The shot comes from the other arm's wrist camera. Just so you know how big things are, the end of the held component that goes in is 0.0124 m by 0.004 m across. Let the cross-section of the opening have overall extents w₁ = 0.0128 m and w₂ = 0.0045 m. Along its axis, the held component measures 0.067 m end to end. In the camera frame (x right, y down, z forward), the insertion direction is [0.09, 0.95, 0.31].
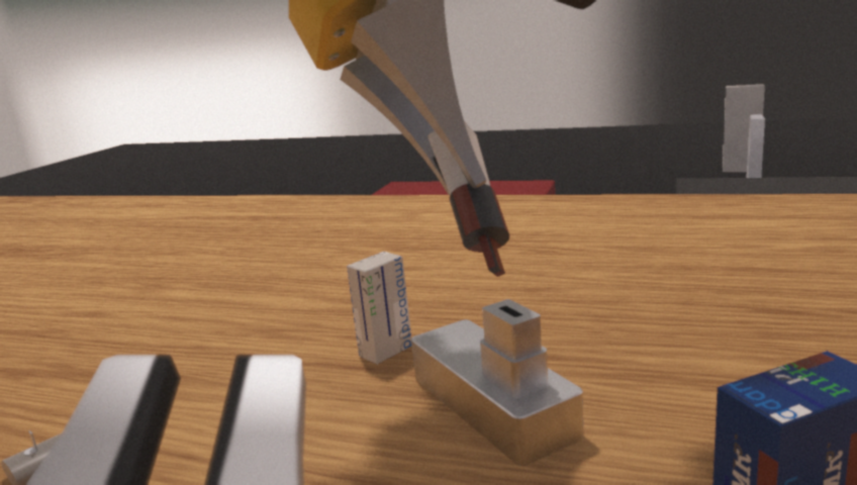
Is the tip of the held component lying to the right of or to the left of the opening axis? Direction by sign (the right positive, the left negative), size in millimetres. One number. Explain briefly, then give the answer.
Bottom at (497, 272), opening at (510, 311)
Gap along the axis ≈ 19.4 mm
Pushed straight in, it lands at (500, 315)
Its miss has a component of 10.8 px to the left
Scale that way ≈ 2.4 px/mm
Offset = 10.8 / 2.4 = 4.5 mm
Answer: -4.5
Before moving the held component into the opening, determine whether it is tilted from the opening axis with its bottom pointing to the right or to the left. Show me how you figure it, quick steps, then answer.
Bottom at (497, 272)
30 mm back along its center line: (476, 208)
If it were straight, that would be at (492, 201)
The difference has a component of 17.7 px to the left
At about 2.45 px/mm, that's 17.7 / 2.45 = 7.2 mm
Its rear end leans asin(7.2 / 30) = 14° that way, so its bottom points to the right
Answer: Right
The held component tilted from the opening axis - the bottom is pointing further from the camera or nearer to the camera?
Nearer
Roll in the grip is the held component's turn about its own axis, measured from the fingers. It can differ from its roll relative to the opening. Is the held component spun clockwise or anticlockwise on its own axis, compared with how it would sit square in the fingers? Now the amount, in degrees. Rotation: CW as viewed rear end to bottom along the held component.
30 degrees clockwise
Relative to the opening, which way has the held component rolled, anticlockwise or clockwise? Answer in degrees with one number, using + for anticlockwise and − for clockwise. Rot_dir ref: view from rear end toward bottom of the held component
-46
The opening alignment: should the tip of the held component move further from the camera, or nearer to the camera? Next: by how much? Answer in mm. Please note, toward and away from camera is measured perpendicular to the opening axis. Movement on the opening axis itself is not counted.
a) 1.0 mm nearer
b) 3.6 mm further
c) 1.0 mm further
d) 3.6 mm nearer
b
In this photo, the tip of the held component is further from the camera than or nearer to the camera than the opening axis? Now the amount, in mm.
3.6 mm nearer
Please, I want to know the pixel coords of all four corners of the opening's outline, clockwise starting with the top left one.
(497, 308), (506, 305), (524, 314), (515, 317)
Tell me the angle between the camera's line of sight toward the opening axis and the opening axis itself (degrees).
66
